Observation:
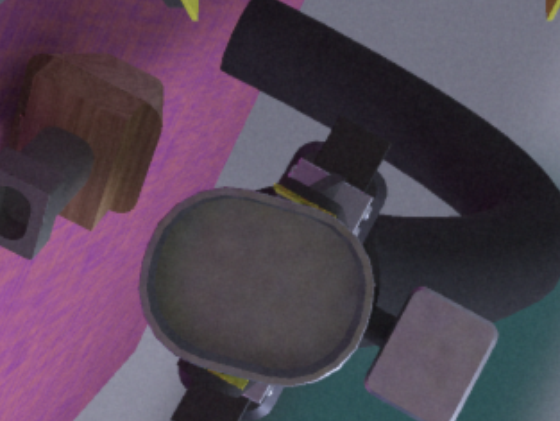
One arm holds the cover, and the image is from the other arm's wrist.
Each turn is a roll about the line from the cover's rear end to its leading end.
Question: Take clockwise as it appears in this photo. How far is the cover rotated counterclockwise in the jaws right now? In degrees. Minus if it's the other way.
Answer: 13

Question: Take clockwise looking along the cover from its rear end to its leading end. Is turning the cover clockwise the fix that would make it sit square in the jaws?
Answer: no

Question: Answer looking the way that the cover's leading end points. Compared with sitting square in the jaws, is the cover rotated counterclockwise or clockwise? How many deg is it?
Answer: 13° clockwise

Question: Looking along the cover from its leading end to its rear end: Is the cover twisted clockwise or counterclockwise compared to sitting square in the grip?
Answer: counterclockwise

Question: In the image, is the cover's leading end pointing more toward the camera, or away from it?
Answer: toward
